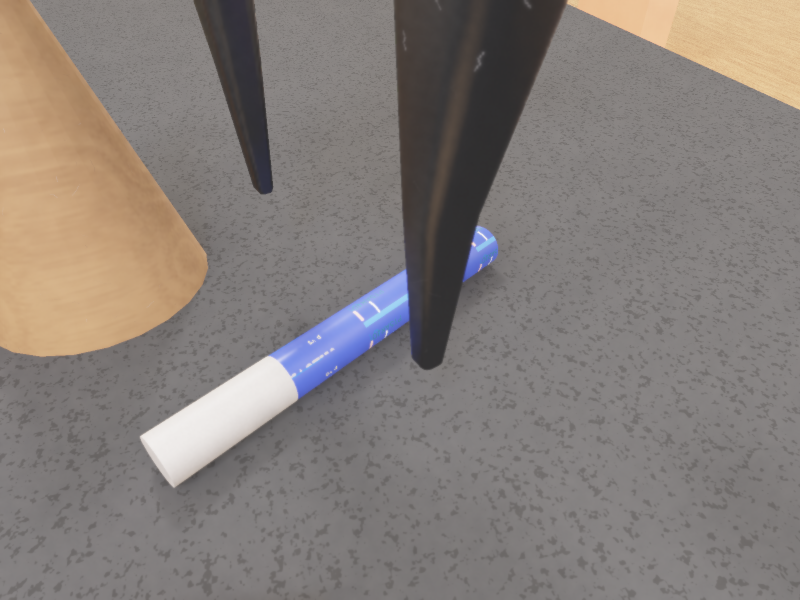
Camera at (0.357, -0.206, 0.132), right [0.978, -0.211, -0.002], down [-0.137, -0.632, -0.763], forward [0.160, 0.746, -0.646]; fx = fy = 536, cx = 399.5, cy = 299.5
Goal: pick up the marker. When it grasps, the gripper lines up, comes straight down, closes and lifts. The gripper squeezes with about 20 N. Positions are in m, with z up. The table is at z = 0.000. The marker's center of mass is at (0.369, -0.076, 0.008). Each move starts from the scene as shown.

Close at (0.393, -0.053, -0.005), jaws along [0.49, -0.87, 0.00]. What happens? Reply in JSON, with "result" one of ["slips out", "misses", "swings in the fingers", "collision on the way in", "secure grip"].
{"result": "collision on the way in"}

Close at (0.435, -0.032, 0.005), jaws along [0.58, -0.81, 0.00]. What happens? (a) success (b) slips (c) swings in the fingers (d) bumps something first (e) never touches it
e

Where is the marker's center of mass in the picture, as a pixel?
(353, 330)

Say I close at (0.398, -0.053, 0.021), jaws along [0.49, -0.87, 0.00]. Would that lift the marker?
No

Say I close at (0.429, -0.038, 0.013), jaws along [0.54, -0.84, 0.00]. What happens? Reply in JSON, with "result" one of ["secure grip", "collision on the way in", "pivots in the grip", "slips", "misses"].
{"result": "slips"}

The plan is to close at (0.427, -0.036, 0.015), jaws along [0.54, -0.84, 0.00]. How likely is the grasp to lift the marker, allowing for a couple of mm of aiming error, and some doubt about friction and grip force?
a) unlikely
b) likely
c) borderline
a

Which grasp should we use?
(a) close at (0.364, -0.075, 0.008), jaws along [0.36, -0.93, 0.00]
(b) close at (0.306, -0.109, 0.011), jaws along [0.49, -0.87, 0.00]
(a)

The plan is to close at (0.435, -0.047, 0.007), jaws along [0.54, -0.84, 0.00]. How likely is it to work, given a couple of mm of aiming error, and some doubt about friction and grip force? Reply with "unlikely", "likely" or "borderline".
borderline
